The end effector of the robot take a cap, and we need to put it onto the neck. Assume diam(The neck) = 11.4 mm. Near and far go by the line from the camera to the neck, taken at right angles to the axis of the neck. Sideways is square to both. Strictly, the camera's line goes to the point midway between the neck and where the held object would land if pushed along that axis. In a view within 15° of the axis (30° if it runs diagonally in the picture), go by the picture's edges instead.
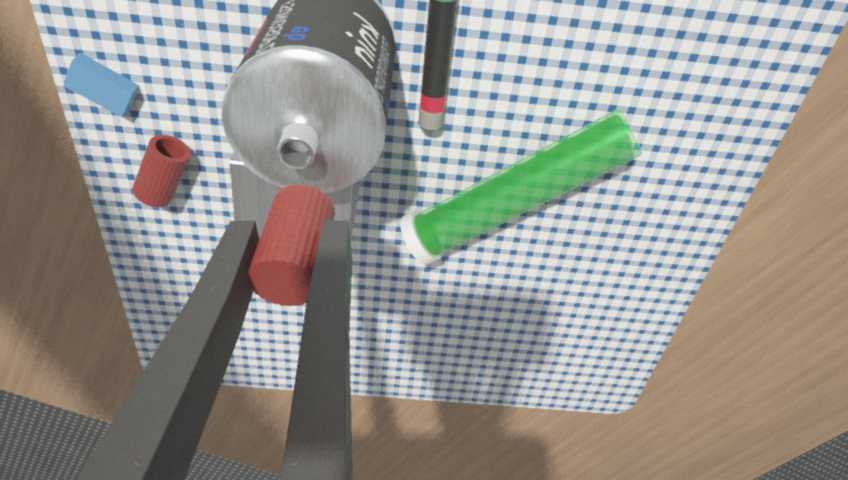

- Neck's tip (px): (295, 154)
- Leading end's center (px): (304, 208)
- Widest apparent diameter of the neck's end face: 38 px
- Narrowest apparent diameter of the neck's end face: 30 px
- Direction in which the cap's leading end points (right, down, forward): [0.05, -0.70, 0.71]
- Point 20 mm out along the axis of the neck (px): (283, 191)
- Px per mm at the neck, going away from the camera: 2.7
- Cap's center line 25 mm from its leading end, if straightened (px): (288, 265)
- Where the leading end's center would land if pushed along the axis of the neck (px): (312, 176)

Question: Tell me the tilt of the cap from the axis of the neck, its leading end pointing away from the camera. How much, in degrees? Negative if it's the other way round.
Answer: -5

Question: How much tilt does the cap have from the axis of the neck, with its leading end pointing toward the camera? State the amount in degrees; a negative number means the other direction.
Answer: 5

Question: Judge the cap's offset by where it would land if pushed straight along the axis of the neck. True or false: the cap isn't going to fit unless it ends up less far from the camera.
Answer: True

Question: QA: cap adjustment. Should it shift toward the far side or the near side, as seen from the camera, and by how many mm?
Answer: Near side, 6.3 mm
